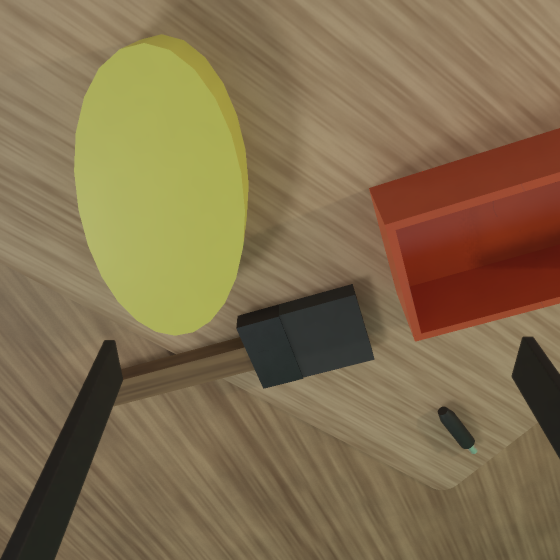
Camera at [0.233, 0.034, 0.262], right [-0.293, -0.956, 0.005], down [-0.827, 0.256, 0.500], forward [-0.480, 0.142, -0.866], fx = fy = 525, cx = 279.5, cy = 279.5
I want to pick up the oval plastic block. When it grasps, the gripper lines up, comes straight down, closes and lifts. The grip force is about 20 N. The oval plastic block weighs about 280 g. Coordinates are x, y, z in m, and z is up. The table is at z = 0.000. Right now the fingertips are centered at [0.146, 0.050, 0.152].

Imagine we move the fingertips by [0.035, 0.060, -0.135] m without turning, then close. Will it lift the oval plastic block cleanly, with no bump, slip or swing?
Yes.
